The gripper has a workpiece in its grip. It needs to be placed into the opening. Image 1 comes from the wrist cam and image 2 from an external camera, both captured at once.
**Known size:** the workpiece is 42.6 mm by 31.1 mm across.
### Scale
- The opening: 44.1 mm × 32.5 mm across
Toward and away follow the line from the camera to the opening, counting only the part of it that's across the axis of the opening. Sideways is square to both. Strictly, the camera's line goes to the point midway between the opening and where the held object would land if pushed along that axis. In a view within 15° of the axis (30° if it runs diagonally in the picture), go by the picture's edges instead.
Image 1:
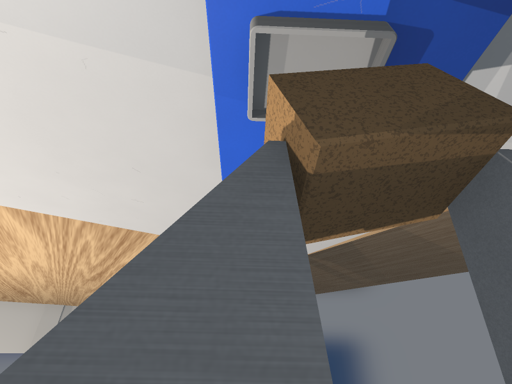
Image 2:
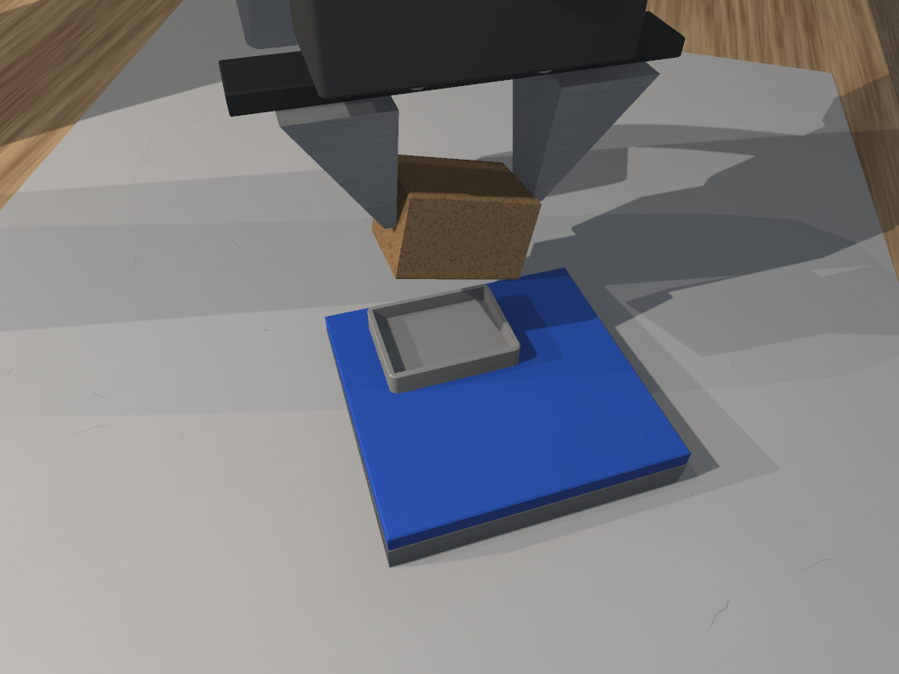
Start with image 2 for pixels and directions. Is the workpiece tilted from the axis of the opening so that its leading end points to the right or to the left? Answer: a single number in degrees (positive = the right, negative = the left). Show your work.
Leading end at (443, 256)
20 mm back along its center line: (456, 201)
If it were straight, that would be at (444, 206)
The difference has a component of 11.8 px to the right
At about 3.16 px/mm, that's 11.8 / 3.16 = 3.7 mm
Its tail end leans asin(3.7 / 20) = 11° that way, so its leading end points to the left
So: -11
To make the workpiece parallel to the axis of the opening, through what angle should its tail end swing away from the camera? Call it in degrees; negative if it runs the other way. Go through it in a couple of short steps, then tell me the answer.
If it were straight, the workpiece would be seen about 51° from end-on
It's seen about 63° from end-on
Its tail end leans 63 - 51 = 12° further from the camera, so its leading end points nearer to the camera
So: -12
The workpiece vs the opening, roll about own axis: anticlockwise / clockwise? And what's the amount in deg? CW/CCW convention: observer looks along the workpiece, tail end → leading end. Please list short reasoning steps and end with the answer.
Across its leading end, its midline runs from (384, 255) to (498, 256)
Matched to the opening, that would run from (384, 255) to (498, 256)
So it's rolled about 0°
So: 0°
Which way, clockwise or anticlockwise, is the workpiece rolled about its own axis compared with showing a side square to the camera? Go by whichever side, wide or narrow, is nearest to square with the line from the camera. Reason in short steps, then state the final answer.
Across its leading end, its midline runs from (384, 255) to (498, 256)
Square to the camera, that would run from (383, 242) to (503, 269)
So it's rolled about 25° anticlockwise
So: Anticlockwise
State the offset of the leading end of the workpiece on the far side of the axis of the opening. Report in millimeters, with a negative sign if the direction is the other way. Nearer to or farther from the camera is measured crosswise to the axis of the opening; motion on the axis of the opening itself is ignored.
4.7
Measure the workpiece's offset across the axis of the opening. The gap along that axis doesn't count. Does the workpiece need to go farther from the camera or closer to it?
Closer to the camera, by 4.7 mm.
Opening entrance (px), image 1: (312, 83)
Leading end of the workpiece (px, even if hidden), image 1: (334, 123)
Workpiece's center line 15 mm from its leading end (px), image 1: (361, 154)
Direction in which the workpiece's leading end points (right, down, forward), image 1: [-0.22, -0.70, 0.67]
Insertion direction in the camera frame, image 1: [0.02, -0.80, 0.60]
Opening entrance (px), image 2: (442, 327)
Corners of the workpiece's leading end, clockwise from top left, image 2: (373, 233), (483, 236), (515, 279), (396, 279)
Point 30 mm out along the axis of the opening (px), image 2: (443, 263)
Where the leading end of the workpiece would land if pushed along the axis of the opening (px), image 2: (442, 318)
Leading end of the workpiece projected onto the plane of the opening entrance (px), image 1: (319, 72)
